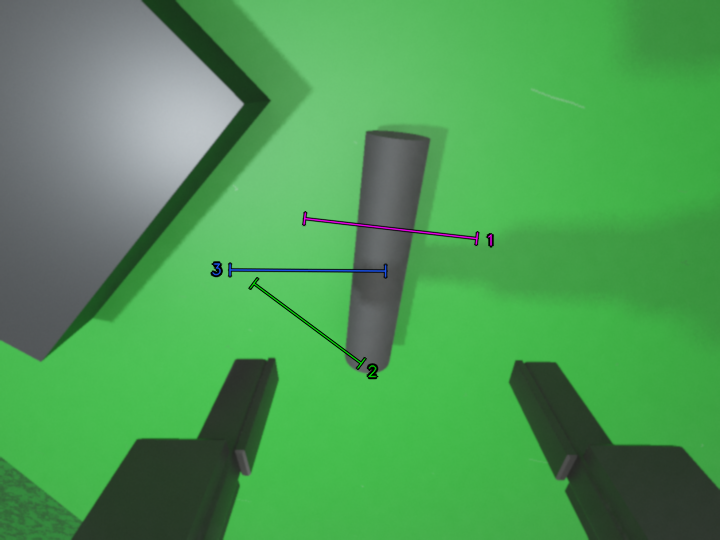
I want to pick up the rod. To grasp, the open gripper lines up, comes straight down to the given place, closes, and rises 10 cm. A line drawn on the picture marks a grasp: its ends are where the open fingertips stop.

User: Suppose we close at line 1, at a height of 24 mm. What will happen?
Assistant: It slips out of the fingers as they lift.
